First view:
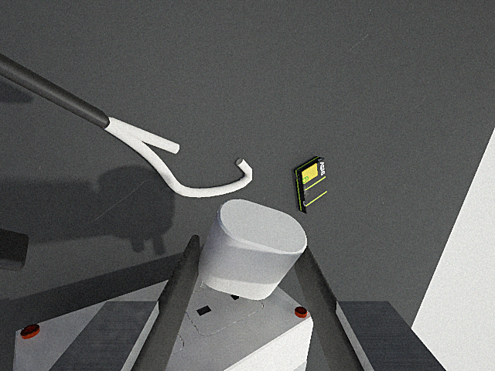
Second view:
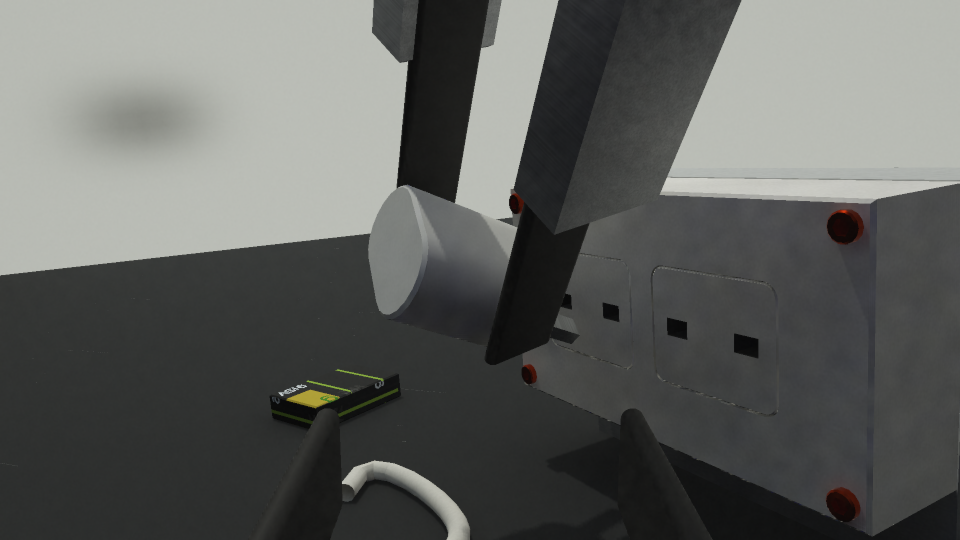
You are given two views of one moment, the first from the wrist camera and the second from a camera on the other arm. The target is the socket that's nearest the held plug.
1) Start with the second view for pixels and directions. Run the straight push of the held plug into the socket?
Not yet. Tilt the held plug's back end 24 deg toward the bottom of the picture and 7 deg away from the viewer, pivoting on its tip. Roll it 37 deg anticlockwise, as seen from its back end. Move the held plug 2.0 mm toward the bottom of the picture and 0.7 mm toward the viewer. Then guide it straight in.
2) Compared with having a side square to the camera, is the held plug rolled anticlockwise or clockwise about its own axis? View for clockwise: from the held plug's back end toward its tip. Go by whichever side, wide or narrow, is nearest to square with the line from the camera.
clockwise
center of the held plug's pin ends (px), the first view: (225, 291)
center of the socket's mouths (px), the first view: (221, 302)
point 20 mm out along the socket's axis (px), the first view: (223, 272)
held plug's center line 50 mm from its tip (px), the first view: (258, 234)
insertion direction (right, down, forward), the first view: [-0.08, 0.95, 0.30]
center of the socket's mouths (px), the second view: (586, 306)
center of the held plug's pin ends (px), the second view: (562, 305)
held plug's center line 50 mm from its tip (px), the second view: (417, 256)
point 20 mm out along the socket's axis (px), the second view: (531, 319)
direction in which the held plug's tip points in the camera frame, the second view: [0.81, 0.28, 0.51]
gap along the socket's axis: 8.1 mm
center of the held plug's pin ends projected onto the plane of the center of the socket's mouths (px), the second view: (583, 300)
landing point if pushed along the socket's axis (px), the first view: (224, 303)
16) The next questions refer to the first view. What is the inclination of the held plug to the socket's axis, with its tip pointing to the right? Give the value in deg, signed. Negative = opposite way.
-14
